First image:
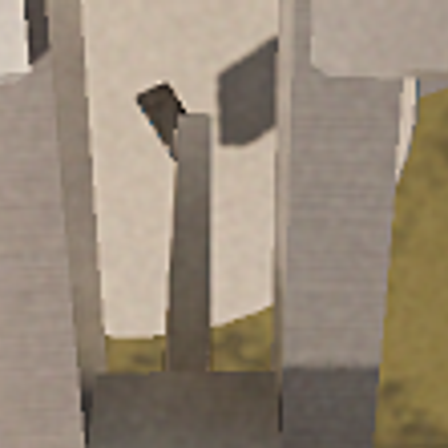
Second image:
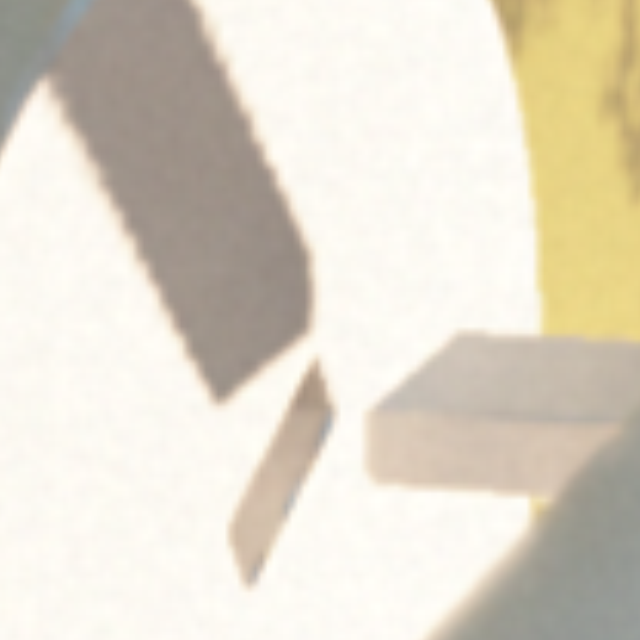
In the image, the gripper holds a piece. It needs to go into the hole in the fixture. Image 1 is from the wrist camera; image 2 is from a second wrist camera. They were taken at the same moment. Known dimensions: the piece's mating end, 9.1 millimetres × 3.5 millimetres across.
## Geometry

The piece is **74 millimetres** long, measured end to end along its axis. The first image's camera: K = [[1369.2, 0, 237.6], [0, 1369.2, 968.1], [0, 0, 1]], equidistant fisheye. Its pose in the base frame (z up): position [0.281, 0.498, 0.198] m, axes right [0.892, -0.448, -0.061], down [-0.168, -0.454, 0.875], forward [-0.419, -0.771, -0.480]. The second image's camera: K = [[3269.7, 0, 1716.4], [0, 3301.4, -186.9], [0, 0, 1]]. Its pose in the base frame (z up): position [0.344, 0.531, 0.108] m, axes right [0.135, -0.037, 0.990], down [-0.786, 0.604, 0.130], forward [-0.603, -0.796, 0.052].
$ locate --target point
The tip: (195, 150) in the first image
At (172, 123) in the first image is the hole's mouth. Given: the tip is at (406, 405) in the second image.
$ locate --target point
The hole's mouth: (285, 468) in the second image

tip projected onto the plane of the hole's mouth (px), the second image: (299, 397)
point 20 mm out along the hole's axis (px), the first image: (165, 206)
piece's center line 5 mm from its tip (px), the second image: (531, 413)
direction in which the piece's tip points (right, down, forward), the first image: [-0.01, -0.86, 0.52]
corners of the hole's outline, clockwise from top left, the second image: (320, 346), (338, 411), (248, 595), (226, 529)
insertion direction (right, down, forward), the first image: [-0.01, -0.86, 0.51]
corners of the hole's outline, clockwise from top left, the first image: (134, 96), (167, 81), (209, 150), (177, 164)
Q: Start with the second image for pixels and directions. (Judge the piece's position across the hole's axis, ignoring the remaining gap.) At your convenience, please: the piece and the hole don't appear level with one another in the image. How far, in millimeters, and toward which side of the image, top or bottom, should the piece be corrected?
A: Toward the bottom, 2.8 mm
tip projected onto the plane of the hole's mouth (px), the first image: (196, 134)
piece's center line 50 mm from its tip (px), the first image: (188, 423)
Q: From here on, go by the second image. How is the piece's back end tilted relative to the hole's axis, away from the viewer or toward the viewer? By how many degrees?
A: toward, 0.5°
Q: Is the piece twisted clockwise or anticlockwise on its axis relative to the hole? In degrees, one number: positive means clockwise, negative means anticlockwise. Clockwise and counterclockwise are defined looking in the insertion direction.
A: 26.7
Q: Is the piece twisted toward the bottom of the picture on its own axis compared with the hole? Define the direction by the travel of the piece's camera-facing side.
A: no
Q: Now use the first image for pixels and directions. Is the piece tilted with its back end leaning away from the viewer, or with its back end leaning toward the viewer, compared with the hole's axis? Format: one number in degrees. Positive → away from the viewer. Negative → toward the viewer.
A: -0.4
